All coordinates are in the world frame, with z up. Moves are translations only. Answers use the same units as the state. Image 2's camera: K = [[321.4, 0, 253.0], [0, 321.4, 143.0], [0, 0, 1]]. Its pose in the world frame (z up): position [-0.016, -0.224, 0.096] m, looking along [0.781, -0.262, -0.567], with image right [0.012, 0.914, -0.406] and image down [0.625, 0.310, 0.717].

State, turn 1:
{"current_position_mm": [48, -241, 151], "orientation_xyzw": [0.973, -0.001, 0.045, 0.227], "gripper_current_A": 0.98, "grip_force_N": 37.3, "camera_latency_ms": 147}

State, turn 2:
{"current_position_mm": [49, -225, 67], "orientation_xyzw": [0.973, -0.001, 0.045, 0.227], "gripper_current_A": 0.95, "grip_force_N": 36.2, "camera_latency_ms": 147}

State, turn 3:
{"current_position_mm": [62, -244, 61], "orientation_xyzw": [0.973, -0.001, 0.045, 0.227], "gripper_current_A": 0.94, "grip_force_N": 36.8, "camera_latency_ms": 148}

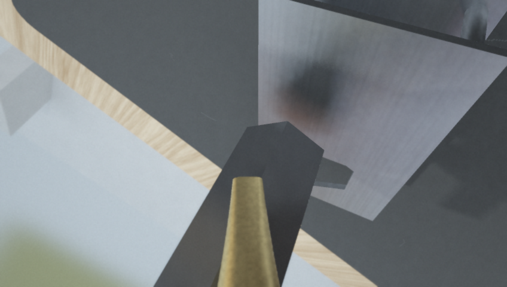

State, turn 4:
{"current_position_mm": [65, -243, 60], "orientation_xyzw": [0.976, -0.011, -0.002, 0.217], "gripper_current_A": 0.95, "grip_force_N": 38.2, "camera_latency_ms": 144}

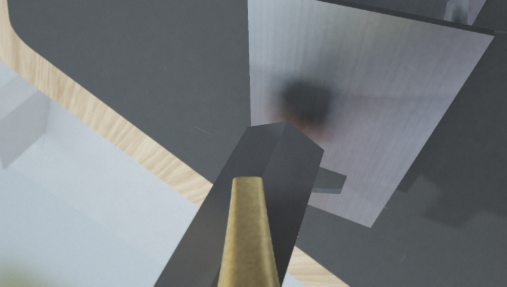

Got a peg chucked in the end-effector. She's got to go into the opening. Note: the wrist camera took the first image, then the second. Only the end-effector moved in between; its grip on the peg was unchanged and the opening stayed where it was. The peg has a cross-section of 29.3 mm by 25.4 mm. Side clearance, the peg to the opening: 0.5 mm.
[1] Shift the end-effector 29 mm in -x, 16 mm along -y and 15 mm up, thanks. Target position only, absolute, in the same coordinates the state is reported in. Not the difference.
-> [36, -259, 75]

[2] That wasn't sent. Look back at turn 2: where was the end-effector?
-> [49, -225, 67]

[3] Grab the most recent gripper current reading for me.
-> 0.95 A

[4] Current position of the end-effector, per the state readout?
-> [65, -243, 60]
